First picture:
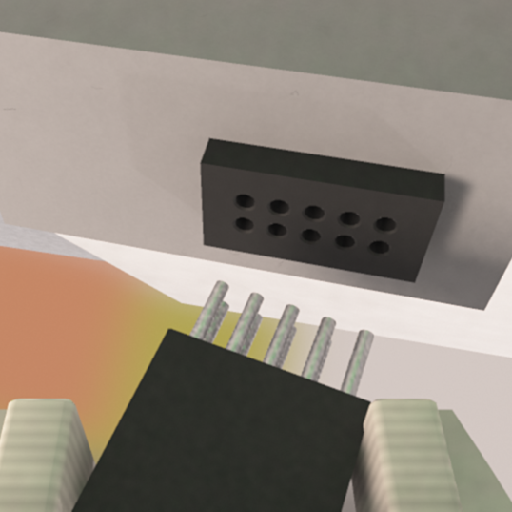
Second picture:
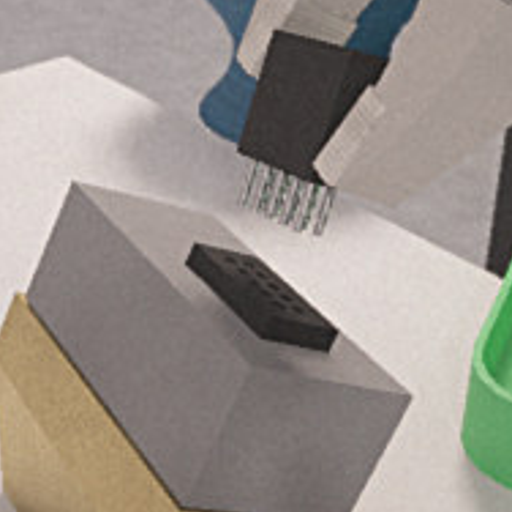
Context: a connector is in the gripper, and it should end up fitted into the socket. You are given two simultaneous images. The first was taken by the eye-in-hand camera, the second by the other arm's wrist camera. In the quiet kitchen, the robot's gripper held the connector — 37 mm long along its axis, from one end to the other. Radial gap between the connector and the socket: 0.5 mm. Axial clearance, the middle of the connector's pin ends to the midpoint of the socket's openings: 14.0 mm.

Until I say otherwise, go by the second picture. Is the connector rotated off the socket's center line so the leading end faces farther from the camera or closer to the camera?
Closer
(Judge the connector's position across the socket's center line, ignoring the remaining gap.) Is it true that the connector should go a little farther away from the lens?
Yes
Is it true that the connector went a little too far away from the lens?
No
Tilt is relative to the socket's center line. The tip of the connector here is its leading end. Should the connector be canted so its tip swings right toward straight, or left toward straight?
Left
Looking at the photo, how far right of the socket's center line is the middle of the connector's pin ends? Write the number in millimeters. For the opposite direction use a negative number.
-3.3
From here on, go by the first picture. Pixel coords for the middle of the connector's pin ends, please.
(291, 318)
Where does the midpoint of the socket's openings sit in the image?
(312, 225)
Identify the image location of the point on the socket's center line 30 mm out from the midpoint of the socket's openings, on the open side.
(276, 414)
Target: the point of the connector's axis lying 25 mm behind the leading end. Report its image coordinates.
(220, 493)
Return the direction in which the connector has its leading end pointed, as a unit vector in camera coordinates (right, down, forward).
[0.38, -0.72, 0.57]
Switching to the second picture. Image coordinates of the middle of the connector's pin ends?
(277, 220)
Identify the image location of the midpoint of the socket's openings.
(265, 284)
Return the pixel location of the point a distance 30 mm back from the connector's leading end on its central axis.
(322, 76)
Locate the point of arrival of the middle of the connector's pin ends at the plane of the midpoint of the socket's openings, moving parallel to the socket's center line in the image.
(249, 280)
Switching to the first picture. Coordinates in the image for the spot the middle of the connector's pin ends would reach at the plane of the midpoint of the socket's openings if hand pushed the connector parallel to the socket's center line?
(306, 241)
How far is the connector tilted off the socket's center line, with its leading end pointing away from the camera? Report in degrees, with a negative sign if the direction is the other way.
-3
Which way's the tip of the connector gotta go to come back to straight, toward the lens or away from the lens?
Away
